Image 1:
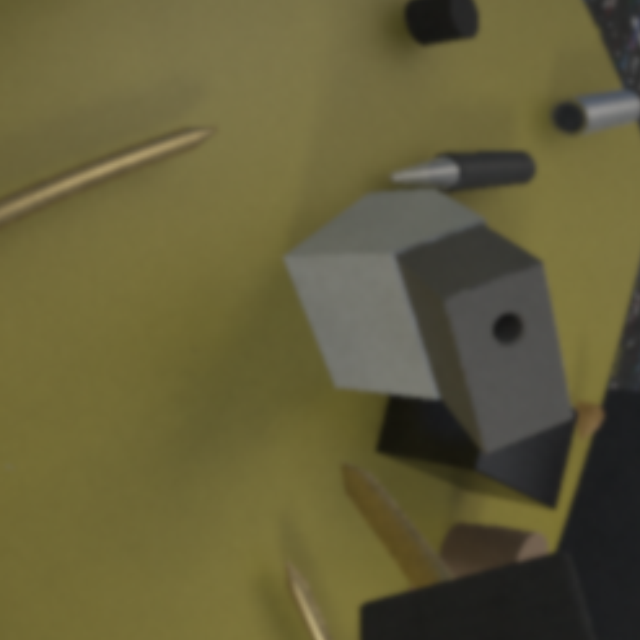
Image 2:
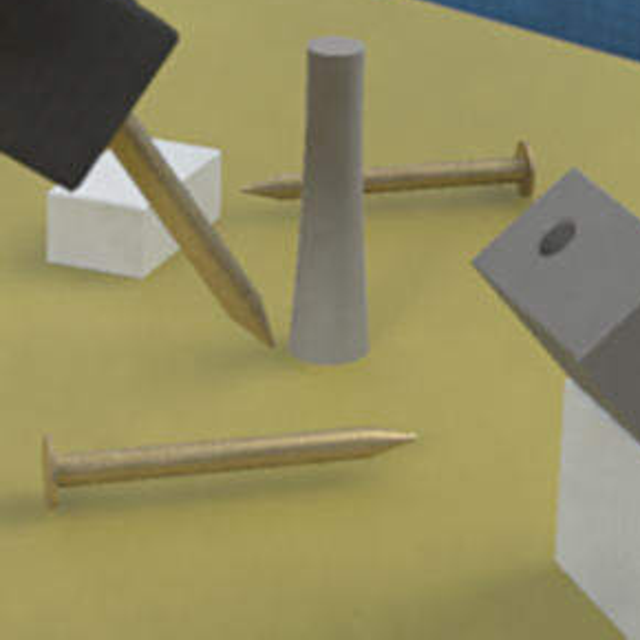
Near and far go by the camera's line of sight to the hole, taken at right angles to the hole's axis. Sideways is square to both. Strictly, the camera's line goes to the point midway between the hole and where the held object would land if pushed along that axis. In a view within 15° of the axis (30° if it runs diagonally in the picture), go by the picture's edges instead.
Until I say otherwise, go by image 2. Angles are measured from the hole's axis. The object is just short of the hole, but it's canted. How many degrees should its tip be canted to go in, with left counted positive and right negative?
-6.9°

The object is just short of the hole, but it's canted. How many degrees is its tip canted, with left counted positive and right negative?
+6.9°

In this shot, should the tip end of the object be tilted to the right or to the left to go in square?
It should be tilted to the right.

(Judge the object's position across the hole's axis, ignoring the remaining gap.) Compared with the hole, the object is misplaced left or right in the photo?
Left

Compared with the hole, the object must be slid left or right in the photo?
Right

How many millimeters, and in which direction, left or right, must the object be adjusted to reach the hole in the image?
42.2 mm, right

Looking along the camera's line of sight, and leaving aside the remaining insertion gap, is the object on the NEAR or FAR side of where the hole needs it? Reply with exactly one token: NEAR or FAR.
NEAR
